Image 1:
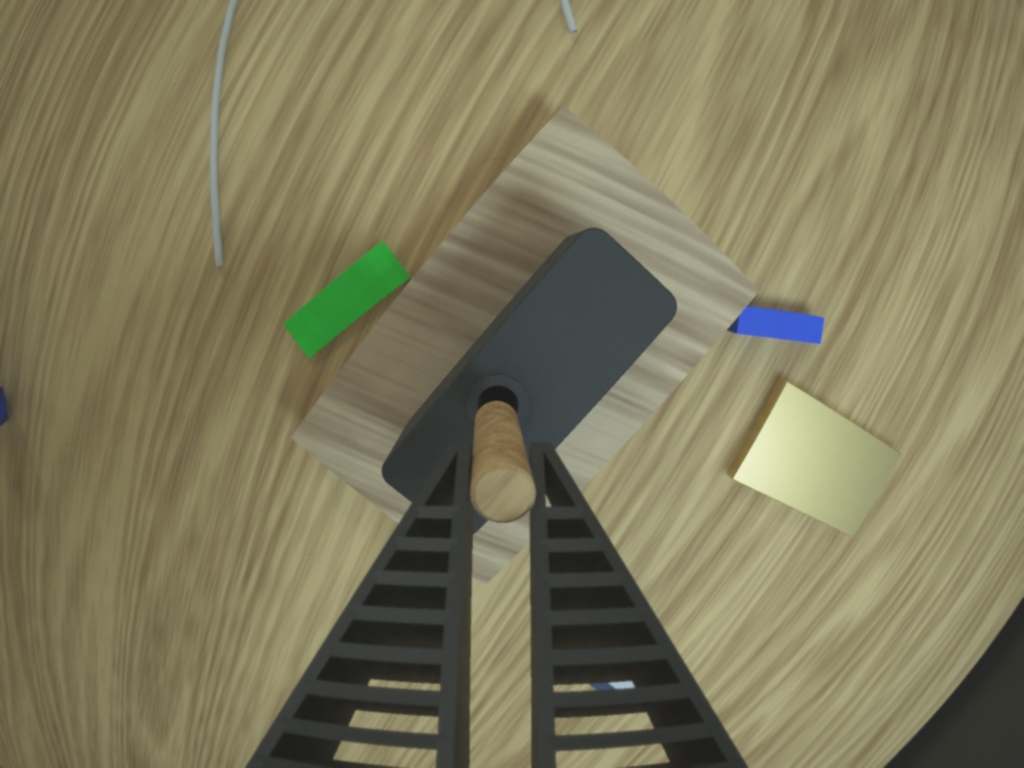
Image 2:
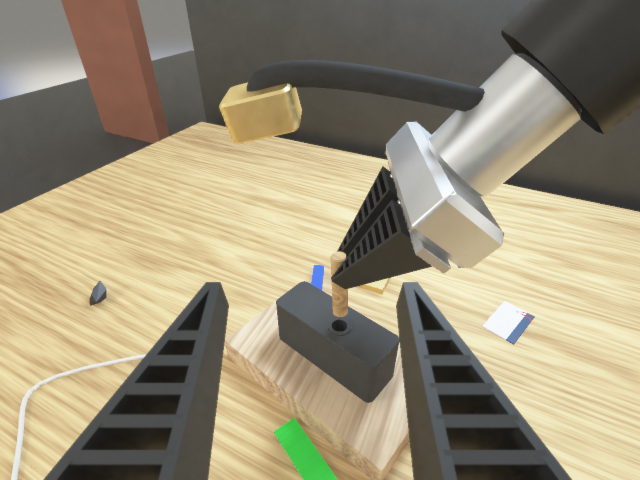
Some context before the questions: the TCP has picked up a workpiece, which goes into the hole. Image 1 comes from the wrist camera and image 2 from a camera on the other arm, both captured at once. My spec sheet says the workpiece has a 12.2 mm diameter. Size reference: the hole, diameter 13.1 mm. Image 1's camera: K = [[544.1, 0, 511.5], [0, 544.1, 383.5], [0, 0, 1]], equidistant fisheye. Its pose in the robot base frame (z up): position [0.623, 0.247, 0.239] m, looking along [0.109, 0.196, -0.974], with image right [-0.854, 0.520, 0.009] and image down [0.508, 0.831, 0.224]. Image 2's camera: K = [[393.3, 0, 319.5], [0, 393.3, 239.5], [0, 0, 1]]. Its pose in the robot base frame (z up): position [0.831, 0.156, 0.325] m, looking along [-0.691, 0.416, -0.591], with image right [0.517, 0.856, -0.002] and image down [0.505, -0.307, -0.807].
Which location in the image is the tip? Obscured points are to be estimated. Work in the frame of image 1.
[496, 421]
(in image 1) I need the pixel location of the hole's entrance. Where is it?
[497, 405]
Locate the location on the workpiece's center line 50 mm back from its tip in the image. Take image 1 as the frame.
[502, 483]
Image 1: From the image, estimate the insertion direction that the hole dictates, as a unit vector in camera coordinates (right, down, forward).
[-0.01, -0.22, 0.97]
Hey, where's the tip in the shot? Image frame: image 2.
[340, 312]
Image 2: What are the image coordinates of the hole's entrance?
[339, 325]
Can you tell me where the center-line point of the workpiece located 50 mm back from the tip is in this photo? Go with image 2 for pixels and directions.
[339, 263]
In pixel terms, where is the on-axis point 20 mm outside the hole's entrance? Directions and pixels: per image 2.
[340, 308]
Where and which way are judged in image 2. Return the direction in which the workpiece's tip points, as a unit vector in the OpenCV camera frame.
[0.05, 0.83, 0.56]
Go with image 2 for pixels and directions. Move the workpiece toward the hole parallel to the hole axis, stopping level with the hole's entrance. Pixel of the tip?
[339, 325]
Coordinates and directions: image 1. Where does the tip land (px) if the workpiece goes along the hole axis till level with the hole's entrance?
[497, 406]
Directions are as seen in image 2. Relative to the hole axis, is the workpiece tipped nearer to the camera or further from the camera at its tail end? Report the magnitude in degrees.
Further, 2 deg
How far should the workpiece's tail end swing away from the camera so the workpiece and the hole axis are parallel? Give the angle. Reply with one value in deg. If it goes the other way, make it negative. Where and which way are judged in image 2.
-2
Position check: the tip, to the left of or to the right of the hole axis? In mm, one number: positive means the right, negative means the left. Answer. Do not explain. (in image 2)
0.3
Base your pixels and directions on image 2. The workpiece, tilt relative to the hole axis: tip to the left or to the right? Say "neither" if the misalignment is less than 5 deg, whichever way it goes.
neither
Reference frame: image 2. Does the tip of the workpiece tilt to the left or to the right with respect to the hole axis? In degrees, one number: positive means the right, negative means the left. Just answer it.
3
